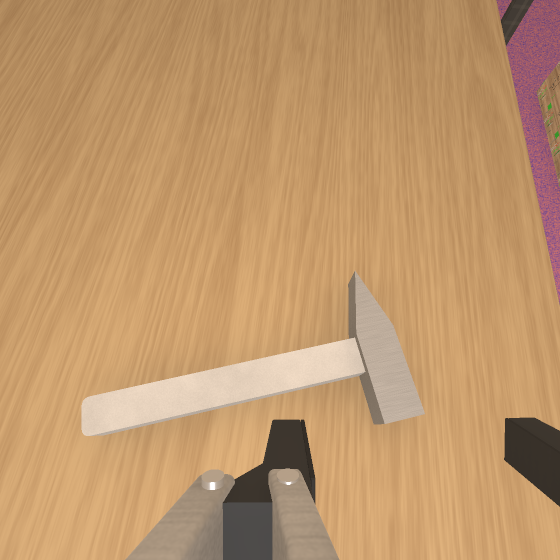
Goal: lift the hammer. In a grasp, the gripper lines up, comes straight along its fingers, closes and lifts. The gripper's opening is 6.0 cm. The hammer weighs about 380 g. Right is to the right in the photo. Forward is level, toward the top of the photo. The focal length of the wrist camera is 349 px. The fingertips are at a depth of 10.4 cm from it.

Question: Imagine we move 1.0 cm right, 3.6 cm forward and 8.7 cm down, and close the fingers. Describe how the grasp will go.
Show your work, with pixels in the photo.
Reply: Open fingertips: (308, 365) and (413, 364)
Their height above the table: 3.4 cm
Way in: clear.
Between the pads: nothing. They close 0.8 cm short of it.
Answer: The fingers miss it, and close on air.
